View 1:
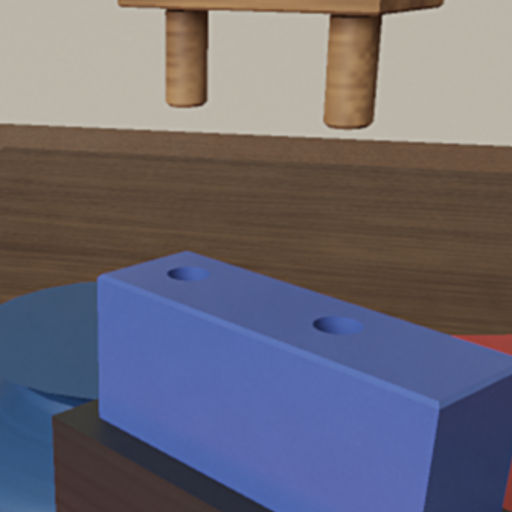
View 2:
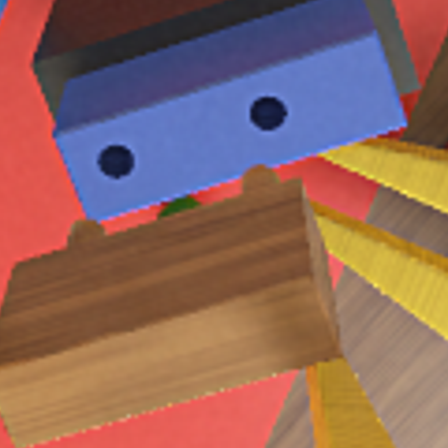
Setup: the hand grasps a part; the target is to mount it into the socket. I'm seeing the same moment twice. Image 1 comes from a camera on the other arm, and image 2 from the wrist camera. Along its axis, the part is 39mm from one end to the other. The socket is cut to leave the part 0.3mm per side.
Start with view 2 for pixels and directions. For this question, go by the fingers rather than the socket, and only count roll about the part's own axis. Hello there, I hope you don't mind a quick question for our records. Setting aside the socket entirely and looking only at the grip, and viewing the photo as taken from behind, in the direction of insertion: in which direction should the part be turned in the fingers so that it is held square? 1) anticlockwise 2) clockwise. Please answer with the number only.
2

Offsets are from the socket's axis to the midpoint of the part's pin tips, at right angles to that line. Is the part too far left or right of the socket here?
left

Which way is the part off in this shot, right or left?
It's off to the left.
